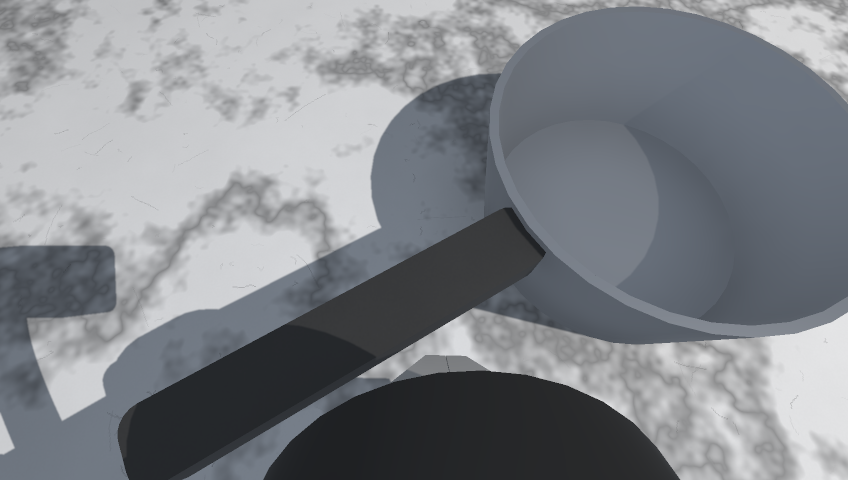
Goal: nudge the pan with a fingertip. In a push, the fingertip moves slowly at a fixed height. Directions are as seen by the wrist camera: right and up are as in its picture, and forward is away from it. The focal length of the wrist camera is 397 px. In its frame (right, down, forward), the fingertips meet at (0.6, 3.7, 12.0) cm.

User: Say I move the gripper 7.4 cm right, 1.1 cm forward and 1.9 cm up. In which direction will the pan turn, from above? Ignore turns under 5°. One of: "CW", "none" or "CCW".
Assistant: CCW
